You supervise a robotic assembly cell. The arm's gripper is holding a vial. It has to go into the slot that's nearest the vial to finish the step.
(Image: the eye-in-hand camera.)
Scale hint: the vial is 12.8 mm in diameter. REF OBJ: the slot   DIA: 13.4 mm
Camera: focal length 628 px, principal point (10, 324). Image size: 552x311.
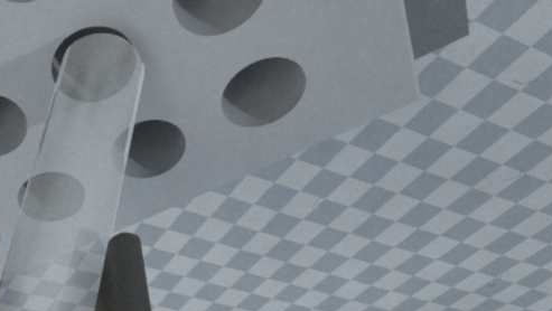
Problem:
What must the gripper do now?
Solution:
Swing the vial's back end 15° right and 6° to the near side, pivoting on its tip. Shift the vial 1.6 mm left and 1.0 mm to the far side. Then guide it straight in.
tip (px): (103, 65)
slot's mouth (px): (93, 66)
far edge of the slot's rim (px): (98, 101)
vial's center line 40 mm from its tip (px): (51, 283)
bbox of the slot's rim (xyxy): [51, 26, 135, 102]
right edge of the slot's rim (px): (135, 57)
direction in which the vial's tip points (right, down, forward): [0.23, -0.88, 0.42]
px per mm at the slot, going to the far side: 5.6
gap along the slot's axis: 1.8 mm
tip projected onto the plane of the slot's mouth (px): (102, 58)
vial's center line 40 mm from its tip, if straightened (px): (131, 262)
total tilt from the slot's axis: 16°
